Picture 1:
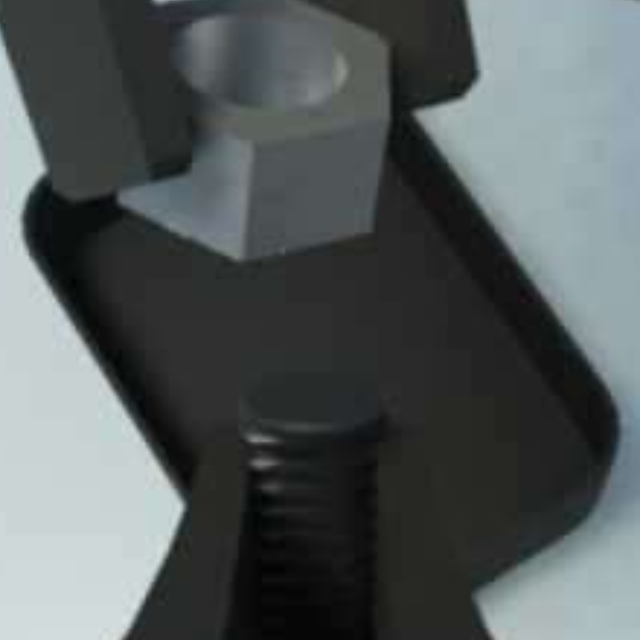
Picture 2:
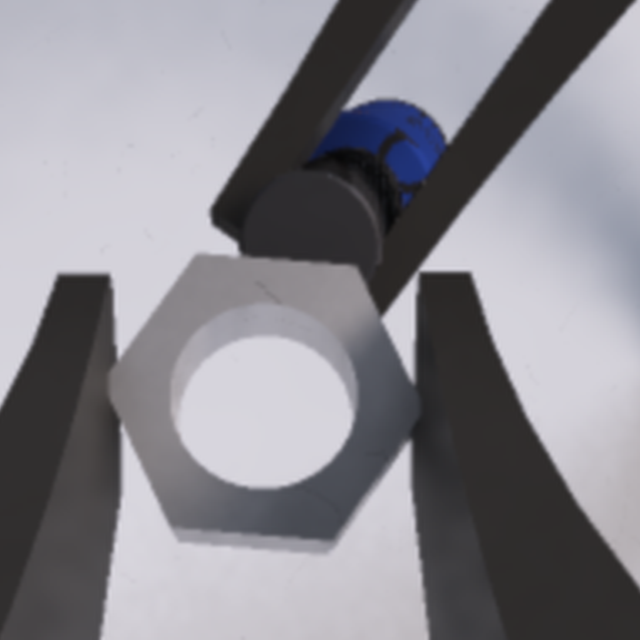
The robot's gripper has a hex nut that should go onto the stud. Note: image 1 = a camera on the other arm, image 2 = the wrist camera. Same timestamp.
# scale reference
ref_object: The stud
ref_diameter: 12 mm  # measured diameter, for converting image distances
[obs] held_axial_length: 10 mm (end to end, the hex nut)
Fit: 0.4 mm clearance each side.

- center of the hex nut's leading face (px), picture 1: [248, 178]
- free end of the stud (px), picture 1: [313, 398]
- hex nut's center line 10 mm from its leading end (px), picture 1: [259, 62]
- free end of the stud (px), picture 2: [309, 243]
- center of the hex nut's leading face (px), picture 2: [265, 420]
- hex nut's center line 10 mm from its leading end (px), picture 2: [263, 395]
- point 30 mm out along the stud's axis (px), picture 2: [263, 290]
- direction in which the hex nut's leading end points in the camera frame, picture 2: [0.00, 0.16, 0.99]
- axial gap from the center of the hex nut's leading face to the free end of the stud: 14.2 mm
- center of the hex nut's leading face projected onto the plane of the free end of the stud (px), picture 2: [286, 386]
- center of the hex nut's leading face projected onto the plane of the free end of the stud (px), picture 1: [253, 351]

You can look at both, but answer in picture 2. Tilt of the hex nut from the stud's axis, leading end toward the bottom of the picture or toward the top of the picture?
down

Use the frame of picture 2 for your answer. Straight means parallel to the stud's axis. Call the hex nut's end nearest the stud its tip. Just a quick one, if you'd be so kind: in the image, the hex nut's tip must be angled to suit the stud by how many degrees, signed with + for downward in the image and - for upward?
-21.4°

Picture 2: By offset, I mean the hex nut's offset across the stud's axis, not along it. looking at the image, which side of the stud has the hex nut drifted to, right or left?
left

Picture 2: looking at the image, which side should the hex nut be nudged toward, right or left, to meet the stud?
right

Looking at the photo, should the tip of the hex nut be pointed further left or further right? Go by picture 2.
It should be pointed further right.

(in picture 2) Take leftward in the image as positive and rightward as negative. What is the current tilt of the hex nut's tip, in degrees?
5.8°

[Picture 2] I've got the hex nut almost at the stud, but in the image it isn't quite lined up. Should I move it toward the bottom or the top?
top

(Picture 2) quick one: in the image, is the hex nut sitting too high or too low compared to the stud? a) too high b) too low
b
